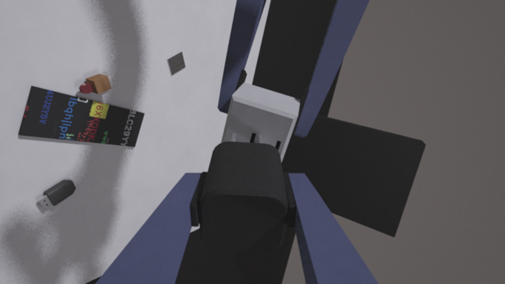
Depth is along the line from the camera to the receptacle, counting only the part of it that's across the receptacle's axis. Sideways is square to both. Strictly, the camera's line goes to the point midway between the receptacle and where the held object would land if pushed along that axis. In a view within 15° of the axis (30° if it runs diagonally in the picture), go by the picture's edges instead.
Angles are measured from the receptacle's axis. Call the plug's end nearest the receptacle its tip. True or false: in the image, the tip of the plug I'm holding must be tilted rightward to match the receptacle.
True
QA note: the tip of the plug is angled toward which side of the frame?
Left
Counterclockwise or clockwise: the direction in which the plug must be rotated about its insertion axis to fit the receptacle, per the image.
clockwise
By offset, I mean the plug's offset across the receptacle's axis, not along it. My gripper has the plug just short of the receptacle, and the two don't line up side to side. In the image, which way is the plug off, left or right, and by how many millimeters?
Left, 7.8 mm
